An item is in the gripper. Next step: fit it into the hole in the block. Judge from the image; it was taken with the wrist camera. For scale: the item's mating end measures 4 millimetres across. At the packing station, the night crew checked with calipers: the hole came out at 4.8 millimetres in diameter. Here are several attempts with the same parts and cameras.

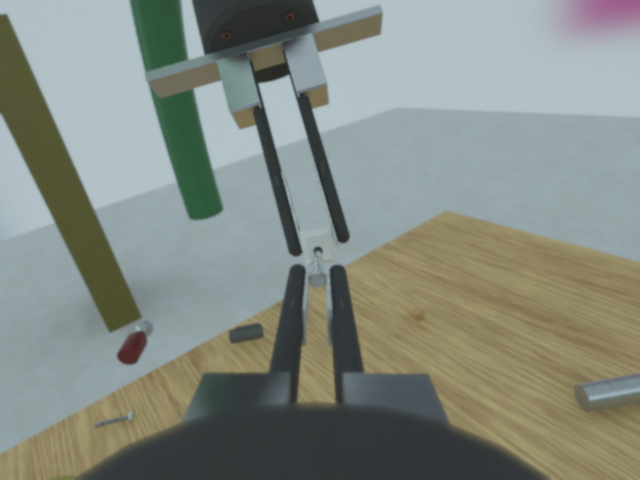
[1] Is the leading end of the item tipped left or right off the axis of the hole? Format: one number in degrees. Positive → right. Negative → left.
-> 0
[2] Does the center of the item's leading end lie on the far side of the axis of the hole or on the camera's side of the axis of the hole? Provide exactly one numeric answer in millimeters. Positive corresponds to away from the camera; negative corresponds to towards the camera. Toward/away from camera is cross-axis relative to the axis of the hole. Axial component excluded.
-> 0.0
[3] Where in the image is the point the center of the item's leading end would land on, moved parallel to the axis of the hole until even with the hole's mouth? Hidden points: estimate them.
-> (317, 251)

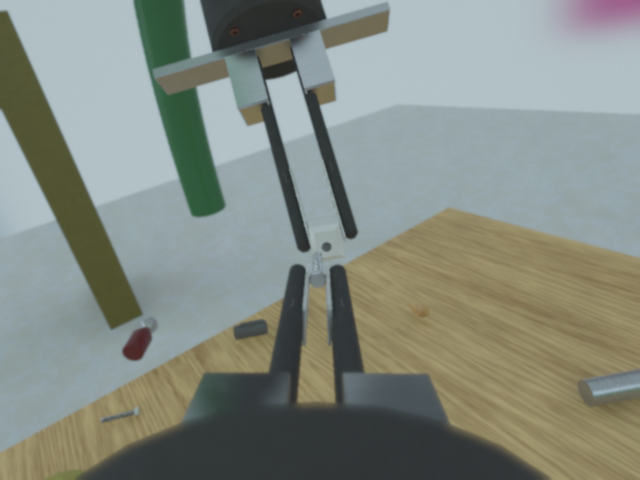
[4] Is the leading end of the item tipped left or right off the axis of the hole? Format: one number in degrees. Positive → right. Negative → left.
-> 0
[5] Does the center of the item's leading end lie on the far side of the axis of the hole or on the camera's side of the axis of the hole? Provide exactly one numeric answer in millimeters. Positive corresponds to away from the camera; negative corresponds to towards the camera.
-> 1.1
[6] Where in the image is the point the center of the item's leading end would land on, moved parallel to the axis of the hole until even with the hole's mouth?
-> (317, 249)

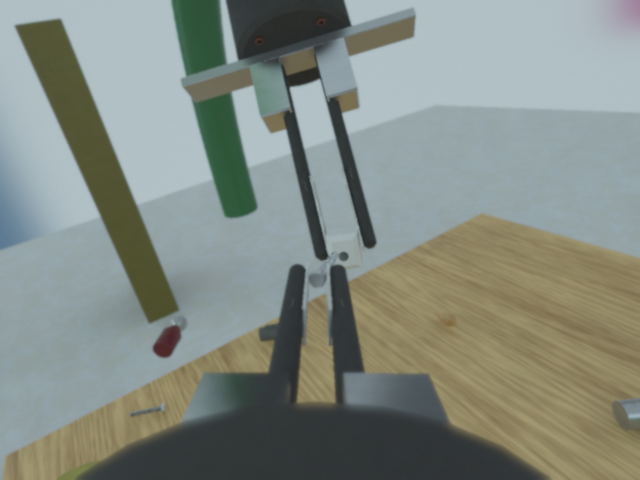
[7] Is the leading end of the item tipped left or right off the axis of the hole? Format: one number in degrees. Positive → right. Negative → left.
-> 10
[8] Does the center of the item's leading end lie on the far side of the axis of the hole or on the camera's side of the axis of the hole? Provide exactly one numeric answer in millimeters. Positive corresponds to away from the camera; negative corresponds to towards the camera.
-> -2.5
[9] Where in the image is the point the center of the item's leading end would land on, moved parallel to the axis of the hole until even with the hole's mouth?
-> (335, 250)

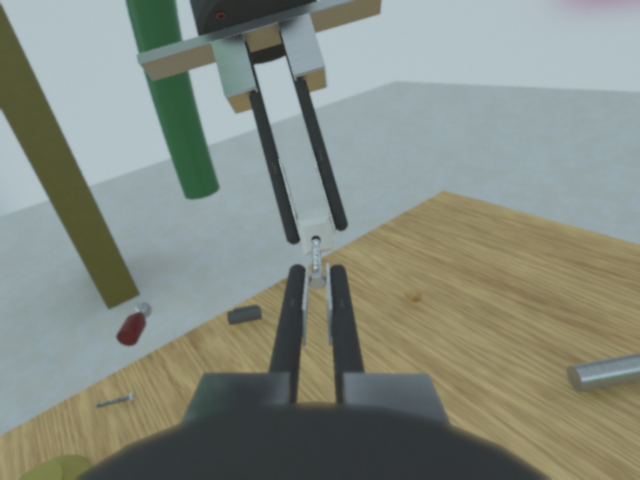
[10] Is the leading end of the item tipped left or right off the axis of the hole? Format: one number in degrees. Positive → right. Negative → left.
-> -1
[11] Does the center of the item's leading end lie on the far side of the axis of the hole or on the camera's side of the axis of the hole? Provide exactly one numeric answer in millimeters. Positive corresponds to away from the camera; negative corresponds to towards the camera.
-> -1.4
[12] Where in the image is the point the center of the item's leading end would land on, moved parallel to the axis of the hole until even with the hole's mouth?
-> (315, 237)
